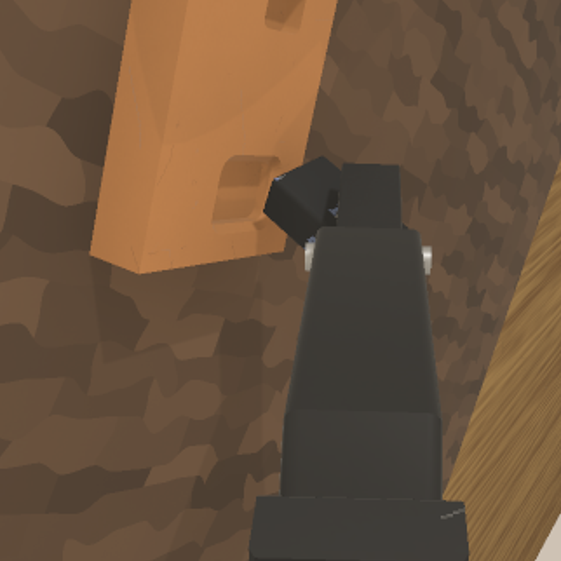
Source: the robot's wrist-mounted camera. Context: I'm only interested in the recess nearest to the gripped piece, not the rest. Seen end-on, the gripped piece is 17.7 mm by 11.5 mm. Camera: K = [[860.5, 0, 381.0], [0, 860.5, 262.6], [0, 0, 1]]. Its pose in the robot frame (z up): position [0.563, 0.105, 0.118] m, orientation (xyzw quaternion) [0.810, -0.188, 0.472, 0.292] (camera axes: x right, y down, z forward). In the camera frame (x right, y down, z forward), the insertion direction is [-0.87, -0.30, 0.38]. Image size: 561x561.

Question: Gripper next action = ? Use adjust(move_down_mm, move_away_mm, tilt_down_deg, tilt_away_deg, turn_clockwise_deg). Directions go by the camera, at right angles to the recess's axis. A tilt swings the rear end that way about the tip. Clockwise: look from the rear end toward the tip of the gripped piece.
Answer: adjust(5.5, -10.5, -22, -3, 24)
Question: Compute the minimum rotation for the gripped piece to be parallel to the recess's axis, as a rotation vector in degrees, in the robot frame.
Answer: [-18, 12, 0]
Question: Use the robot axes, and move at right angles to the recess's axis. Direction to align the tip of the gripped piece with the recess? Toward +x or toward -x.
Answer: -x
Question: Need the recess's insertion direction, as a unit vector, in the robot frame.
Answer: [0.00, 0.00, -1.00]
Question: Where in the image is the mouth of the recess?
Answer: (248, 194)
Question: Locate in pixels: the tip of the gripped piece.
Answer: (293, 183)
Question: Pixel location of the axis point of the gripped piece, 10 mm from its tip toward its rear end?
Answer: (323, 209)
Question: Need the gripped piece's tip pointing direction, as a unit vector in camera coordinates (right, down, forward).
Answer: [-0.72, -0.63, 0.29]
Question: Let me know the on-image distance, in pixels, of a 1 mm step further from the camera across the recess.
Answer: 2.4
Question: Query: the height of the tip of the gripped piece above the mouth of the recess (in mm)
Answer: 4.2 mm
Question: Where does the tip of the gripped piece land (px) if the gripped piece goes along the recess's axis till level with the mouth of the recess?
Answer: (278, 178)
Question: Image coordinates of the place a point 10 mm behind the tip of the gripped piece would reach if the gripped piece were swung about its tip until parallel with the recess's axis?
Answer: (329, 194)
